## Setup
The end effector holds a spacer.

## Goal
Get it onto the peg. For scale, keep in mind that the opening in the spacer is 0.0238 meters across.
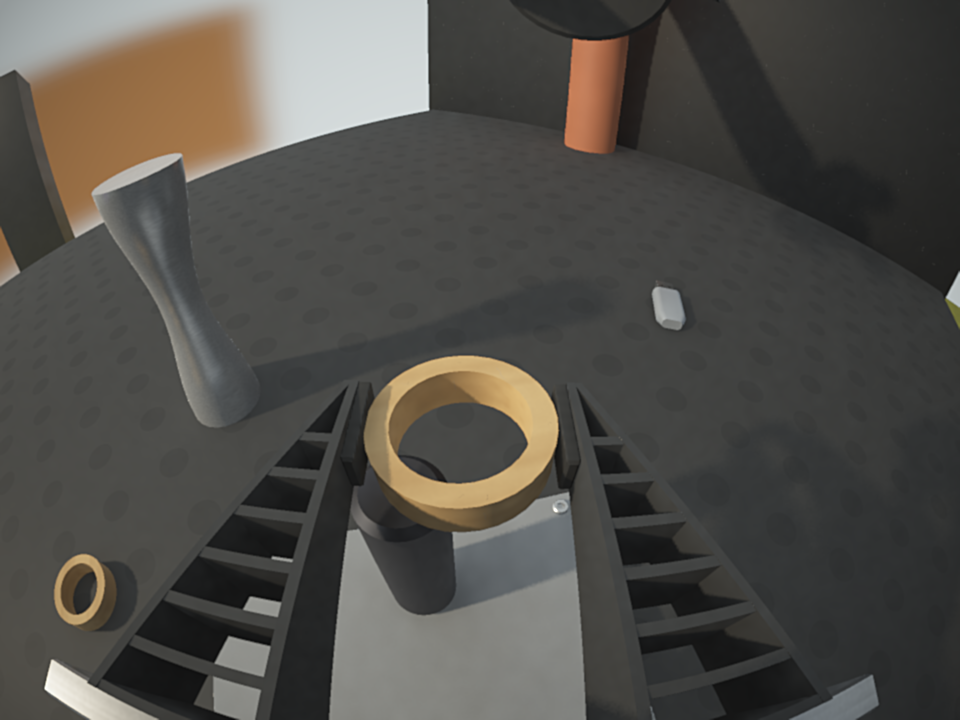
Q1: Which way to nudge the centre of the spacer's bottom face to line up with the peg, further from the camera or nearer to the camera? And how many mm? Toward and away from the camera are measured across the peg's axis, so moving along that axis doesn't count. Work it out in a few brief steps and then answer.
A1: Bottom at (462,451), peg at (397,491)
Gap along the axis ≈ 9.3 mm
Pushed straight on, it lands at (463,479)
Its miss has a component of 4.3 px further from the camera
Scale that way ≈ 4.37 px/mm
Offset = 4.3 / 4.37 = 1.0 mm
Final answer: Nearer, 1.0 mm
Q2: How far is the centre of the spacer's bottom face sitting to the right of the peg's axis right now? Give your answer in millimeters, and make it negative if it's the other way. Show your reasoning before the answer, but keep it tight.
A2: Bottom at (462,451), peg at (397,491)
Gap along the axis ≈ 9.3 mm
Pushed straight on, it lands at (463,479)
Its miss has a component of 66.5 px to the right
Scale that way ≈ 5.15 px/mm
Offset = 66.5 / 5.15 = 12.9 mm
Final answer: +12.9
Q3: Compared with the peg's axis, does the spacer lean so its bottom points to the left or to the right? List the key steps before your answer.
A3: Bottom at (462,451)
10 mm back along its center line: (459,415)
If it were straight, that would be at (462,415)
The difference has a component of 3.1 px to the left
At about 6.19 px/mm, that's 3.1 / 6.19 = 0.5 mm
Its upper end leans asin(0.5 / 10) = 3° that way, so its bottom points to the right
Final answer: Right
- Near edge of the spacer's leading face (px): (478,531)
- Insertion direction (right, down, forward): [-0.01, 0.74, 0.67]
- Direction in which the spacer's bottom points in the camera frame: [0.04, 0.74, 0.67]
